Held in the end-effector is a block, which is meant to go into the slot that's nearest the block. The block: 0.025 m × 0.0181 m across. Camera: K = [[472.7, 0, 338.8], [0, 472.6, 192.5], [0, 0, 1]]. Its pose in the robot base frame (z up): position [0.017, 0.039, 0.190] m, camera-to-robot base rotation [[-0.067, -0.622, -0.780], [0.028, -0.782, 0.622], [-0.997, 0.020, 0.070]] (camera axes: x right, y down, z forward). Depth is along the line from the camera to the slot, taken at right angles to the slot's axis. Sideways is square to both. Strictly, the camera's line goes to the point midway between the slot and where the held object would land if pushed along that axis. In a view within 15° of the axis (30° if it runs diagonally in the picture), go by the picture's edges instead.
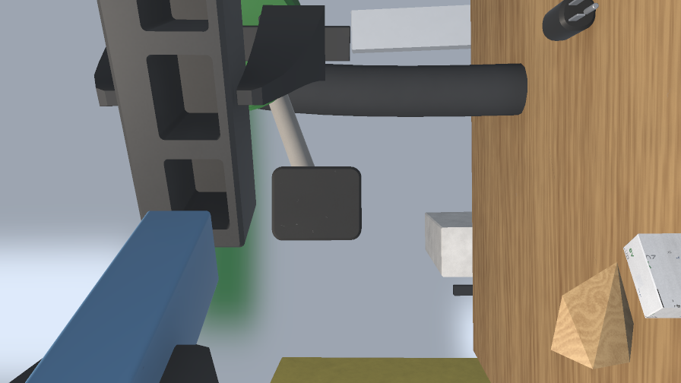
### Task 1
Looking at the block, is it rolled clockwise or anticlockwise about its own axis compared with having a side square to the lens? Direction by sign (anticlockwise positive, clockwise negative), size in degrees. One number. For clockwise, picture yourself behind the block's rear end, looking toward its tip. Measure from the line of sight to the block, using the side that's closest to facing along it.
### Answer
+29
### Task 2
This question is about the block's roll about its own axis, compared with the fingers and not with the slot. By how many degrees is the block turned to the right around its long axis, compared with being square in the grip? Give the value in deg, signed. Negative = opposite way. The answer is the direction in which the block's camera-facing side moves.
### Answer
0
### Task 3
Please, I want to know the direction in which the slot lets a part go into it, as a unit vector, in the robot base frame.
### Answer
[-0.42, 0.90, 0.07]
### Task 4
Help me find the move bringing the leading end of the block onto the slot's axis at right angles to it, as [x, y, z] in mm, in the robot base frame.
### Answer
[6.4, 3.0, -0.3]
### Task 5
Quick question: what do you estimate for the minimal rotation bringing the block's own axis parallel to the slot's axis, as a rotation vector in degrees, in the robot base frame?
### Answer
[0, 0, 0]
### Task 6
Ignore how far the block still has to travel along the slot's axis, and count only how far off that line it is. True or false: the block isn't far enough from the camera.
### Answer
False
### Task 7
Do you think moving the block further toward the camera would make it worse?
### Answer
No
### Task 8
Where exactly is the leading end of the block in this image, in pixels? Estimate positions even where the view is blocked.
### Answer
(184, 246)
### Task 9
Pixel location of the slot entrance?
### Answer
(197, 195)
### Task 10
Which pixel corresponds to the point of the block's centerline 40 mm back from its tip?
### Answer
(135, 344)
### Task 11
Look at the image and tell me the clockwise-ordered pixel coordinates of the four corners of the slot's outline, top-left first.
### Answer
(162, 159), (222, 159), (230, 229), (174, 229)
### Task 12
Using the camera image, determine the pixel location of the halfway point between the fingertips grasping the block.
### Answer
(137, 352)
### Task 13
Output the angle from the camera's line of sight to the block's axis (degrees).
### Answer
36°
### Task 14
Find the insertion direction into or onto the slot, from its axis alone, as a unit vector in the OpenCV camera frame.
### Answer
[-0.02, -0.44, 0.90]
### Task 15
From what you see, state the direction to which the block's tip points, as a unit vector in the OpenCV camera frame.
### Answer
[-0.02, -0.44, 0.90]
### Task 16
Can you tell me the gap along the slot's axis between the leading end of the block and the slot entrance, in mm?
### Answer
19.9 mm
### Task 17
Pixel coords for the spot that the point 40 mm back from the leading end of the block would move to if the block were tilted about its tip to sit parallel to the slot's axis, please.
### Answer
(135, 344)
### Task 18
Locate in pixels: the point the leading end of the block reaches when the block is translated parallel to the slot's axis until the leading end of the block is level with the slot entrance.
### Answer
(200, 214)
